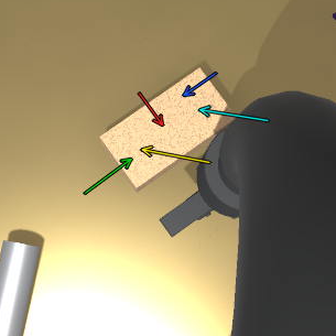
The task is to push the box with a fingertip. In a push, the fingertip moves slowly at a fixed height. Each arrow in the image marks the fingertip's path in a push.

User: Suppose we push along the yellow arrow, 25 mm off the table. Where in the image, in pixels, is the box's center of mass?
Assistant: (167, 131)

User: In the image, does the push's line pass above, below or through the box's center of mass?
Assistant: Below it

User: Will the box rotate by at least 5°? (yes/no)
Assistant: yes
